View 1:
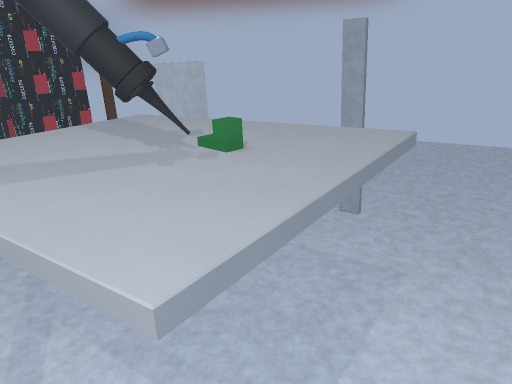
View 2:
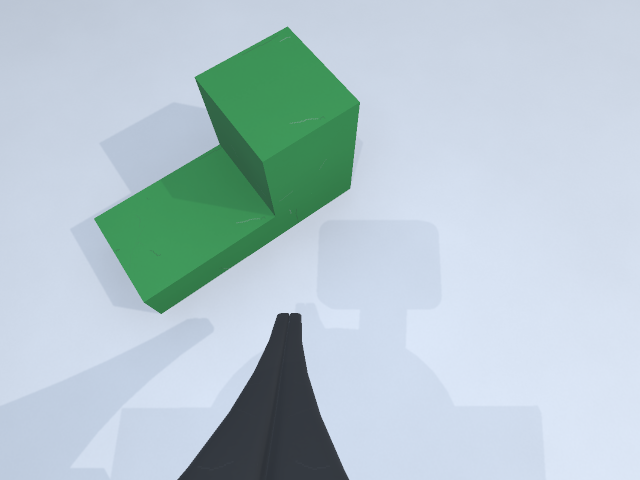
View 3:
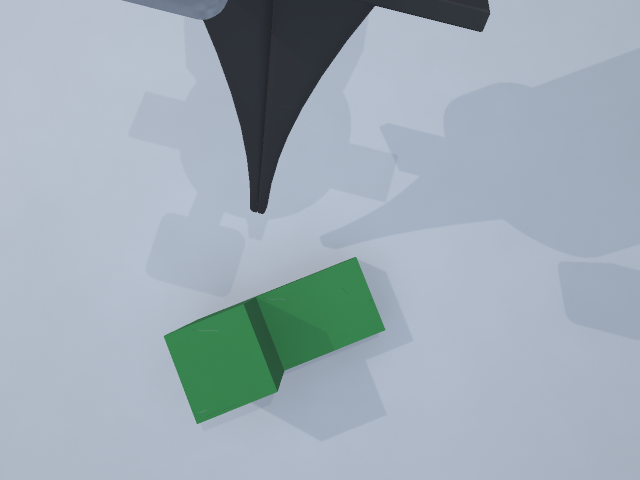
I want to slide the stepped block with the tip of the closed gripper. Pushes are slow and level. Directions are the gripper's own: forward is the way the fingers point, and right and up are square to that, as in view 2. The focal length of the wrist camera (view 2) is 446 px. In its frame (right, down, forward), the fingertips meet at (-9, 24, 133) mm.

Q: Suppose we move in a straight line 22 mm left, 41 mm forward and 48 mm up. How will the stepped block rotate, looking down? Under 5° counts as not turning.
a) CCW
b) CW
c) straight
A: c

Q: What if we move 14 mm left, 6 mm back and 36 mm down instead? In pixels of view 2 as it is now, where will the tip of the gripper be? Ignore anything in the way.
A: (246, 433)

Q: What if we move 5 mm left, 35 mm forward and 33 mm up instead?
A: (279, 185)

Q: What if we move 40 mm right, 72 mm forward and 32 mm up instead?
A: (393, 171)

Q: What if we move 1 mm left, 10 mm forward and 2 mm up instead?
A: (289, 299)
